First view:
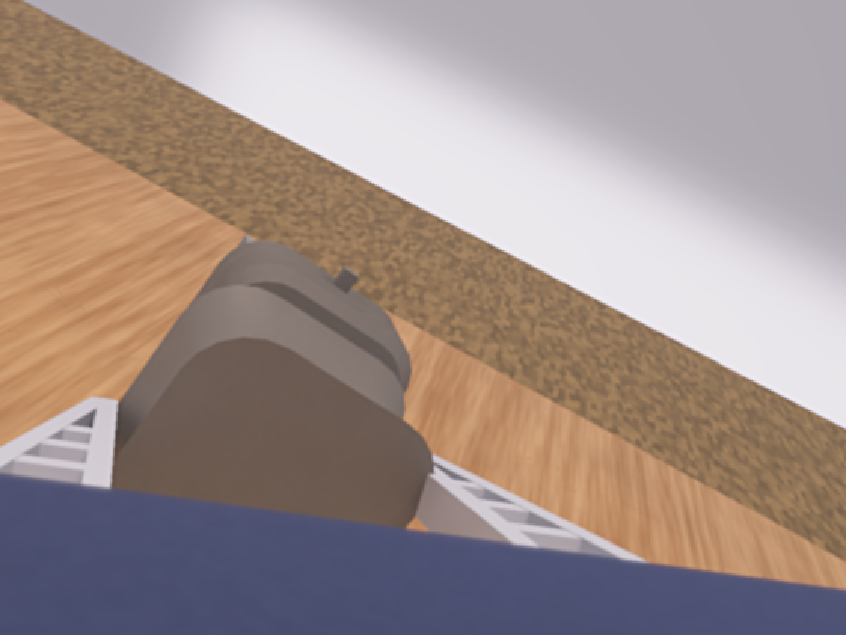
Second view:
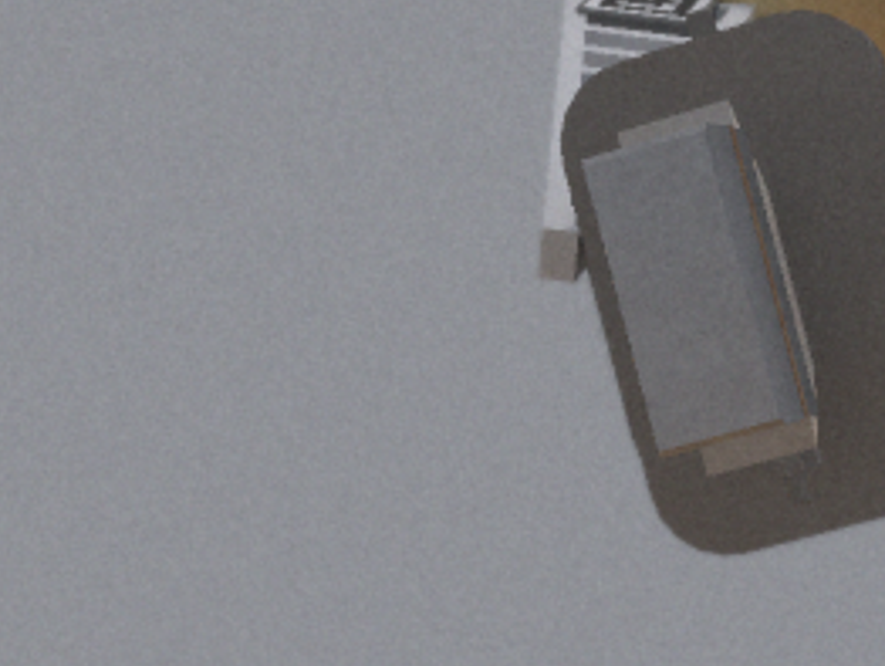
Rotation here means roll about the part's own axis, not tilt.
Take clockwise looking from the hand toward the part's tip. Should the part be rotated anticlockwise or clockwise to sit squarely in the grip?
anticlockwise

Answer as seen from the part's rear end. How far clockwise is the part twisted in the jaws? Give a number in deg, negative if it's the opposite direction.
24

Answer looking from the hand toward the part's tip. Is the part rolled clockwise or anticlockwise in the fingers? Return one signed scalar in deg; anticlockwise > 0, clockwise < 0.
-24

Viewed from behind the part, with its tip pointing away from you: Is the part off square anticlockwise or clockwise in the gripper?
clockwise
